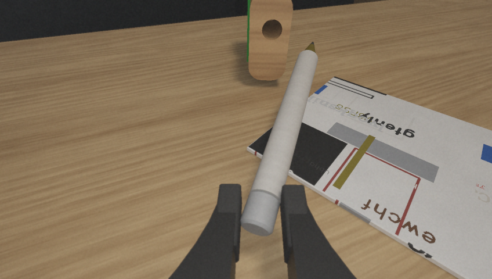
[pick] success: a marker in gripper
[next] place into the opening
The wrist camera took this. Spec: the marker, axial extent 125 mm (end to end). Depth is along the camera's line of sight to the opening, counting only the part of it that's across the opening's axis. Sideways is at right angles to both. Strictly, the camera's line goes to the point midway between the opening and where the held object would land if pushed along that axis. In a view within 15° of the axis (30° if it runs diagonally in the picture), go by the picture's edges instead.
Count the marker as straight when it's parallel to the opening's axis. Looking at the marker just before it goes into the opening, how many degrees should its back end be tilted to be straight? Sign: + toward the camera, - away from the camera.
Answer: +3°
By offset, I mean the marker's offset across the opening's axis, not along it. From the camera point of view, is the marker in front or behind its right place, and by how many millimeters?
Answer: Behind, 11 mm
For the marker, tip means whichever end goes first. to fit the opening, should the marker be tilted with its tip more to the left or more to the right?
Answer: left
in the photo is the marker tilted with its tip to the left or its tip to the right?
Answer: right
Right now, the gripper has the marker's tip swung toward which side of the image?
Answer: Right
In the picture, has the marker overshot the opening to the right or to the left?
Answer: It has overshot to the right.
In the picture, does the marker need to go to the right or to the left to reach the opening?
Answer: It needs to go to the left.
